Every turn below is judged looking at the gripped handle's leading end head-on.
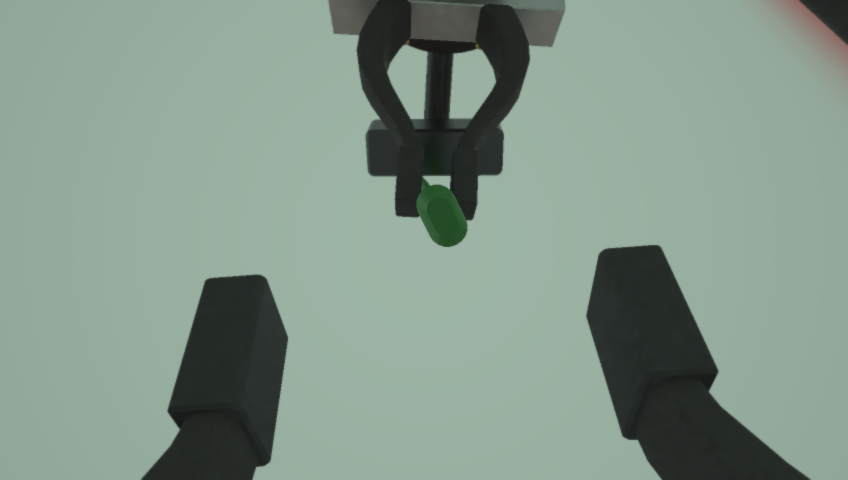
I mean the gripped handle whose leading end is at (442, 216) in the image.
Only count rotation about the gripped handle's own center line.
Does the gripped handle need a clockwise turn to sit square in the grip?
yes

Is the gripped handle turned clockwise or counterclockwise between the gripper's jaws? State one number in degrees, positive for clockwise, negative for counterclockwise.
-29.7
